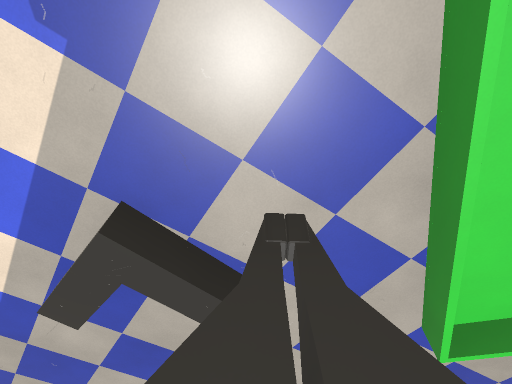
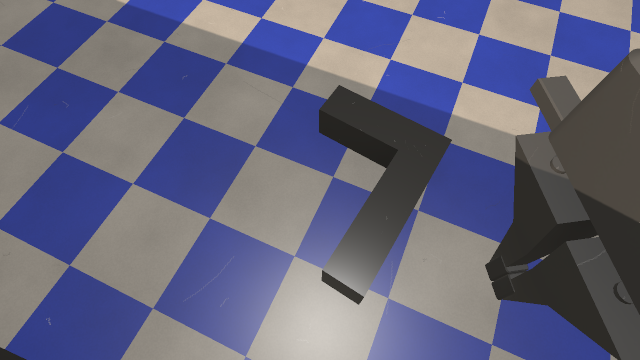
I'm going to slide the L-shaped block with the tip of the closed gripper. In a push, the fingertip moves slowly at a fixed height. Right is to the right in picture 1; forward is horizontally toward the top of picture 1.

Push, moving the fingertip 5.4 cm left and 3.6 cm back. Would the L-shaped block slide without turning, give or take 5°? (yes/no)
yes

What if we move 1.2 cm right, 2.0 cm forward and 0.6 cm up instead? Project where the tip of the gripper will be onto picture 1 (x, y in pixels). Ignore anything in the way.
(325, 185)
